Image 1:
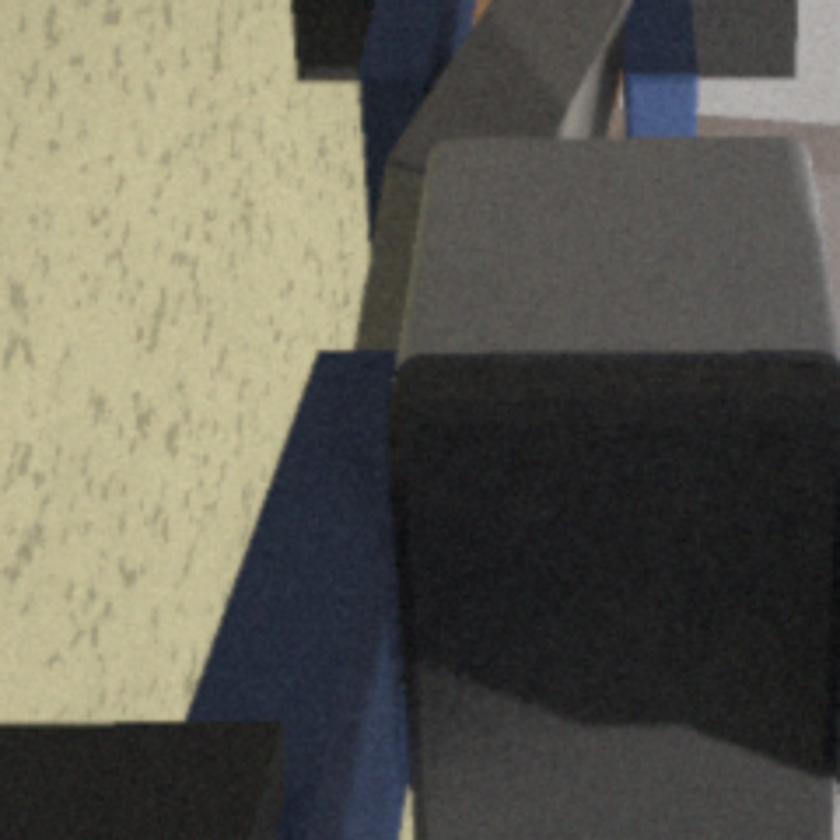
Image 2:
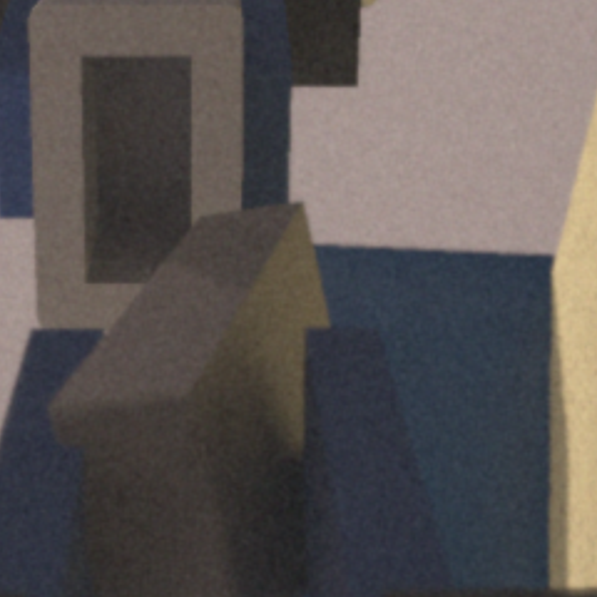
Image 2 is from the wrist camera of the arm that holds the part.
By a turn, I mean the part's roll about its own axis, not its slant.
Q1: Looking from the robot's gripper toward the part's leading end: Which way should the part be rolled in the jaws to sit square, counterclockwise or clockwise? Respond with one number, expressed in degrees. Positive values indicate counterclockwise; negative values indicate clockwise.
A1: -12
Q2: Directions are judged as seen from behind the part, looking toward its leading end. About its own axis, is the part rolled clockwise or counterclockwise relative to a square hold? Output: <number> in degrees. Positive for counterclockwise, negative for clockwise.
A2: +12
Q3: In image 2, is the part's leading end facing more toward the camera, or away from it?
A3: away
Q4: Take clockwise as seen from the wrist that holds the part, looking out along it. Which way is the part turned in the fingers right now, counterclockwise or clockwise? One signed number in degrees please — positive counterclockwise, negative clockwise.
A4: +12
